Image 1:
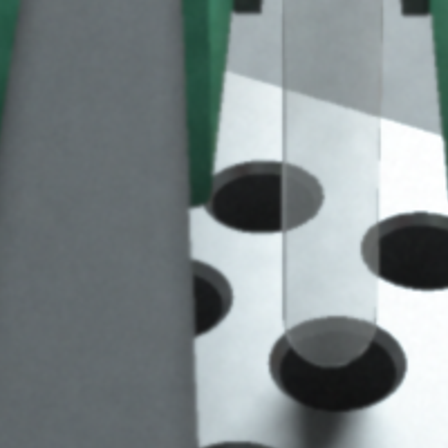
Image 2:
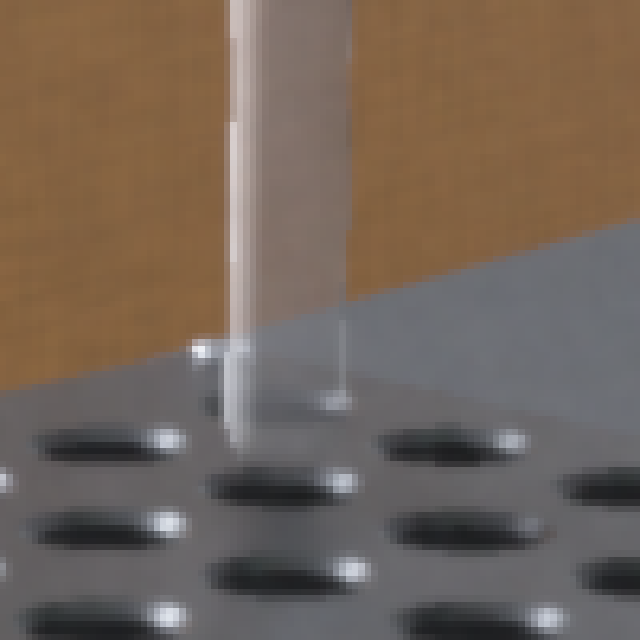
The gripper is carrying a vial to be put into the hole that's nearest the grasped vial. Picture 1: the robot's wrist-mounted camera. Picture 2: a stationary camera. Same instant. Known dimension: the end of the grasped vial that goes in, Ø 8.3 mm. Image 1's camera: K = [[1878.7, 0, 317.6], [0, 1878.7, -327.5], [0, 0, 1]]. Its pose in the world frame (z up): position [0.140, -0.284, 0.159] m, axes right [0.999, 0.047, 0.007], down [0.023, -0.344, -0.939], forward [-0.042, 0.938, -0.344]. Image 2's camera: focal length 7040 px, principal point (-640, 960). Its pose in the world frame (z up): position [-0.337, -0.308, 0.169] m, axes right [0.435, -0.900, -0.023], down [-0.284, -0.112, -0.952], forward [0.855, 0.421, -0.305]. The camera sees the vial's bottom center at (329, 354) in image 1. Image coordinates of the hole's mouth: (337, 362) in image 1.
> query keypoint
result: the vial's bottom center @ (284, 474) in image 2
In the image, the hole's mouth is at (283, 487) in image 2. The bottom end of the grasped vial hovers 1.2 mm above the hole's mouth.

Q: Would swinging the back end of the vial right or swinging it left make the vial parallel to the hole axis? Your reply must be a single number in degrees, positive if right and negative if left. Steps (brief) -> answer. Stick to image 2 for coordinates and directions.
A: Bottom at (284, 474)
30 mm back along its center line: (291, 62)
If it were straight, that would be at (291, 62)
The difference has a component of 0.3 px left
At about 14.24 px/mm, that's 0.3 / 14.24 = 0.0 mm
Its back end leans asin(0.0 / 30) = 0° that way
So: 0
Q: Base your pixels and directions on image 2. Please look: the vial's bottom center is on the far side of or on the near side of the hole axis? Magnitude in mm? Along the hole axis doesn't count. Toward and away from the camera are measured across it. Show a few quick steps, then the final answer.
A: Image 2: bottom at (284, 474), hole at (283, 487)
Image 1: bottom at (329, 354), hole at (337, 362)
Let g be the gap along the axis, d the offset away from image 2's camera, and s the offset to the right in image 2
s ≈ 0.1 mm
In image 2 it looks 0.9 mm out along the axis: 0.97 g + 0.24 d = 0.9
In image 1 it looks -0.8 mm across the axis (right is positive): 0.96 d + 0.29 s = -0.8
Solving: g = 1.1 mm, d = -0.9 mm
So: Near side, 0.9 mm
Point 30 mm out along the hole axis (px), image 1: (341, 67)
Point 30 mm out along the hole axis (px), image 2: (290, 76)
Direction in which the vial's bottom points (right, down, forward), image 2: [0.02, 0.95, 0.31]
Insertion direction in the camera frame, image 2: [0.02, 0.95, 0.30]
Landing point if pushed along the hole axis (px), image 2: (284, 489)
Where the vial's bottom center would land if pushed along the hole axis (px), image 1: (329, 364)
